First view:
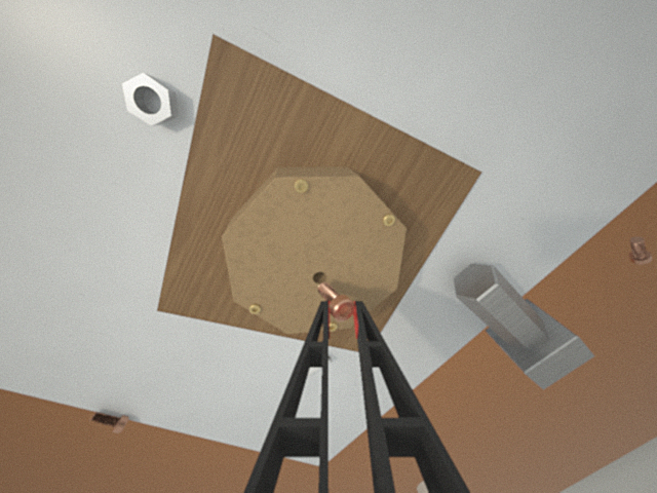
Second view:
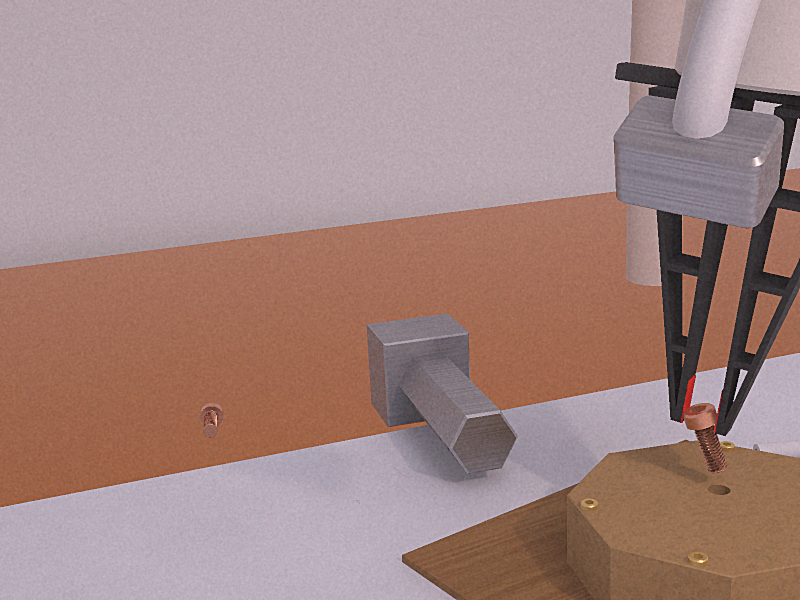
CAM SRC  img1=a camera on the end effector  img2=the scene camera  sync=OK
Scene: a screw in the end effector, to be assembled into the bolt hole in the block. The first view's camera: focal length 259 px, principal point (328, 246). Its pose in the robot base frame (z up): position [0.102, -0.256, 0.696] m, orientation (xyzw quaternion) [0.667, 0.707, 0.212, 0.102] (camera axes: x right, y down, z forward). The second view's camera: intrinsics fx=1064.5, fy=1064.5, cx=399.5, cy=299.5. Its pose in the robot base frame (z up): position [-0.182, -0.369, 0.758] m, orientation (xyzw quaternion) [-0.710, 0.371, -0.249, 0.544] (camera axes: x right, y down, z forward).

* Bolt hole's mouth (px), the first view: (319, 277)
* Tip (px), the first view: (323, 288)
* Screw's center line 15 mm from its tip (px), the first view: (335, 300)
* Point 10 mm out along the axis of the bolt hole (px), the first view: (321, 287)
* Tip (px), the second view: (717, 468)
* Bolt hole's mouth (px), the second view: (719, 489)
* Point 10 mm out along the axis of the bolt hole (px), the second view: (719, 466)
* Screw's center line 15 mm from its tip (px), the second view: (706, 434)
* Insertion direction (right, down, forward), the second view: [0.05, 0.96, 0.28]
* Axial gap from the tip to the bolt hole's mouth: 0.8 cm
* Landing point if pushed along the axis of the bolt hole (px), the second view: (716, 486)
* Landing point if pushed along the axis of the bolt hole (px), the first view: (322, 280)

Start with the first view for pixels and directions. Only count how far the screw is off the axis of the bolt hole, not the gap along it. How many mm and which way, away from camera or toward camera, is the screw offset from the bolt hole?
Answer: 2 mm away from the camera.

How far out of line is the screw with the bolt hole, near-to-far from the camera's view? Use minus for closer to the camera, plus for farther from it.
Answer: +2 mm

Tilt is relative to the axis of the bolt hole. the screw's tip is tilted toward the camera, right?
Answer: no

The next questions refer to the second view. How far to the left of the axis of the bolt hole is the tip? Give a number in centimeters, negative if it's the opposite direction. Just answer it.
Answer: +0.1

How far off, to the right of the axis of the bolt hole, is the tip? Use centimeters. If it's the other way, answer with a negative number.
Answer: -0.1

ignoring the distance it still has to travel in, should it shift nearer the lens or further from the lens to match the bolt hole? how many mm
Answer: nearer the lens, 2 mm

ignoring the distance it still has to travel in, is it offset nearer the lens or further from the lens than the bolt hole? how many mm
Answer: further from the lens, 2 mm
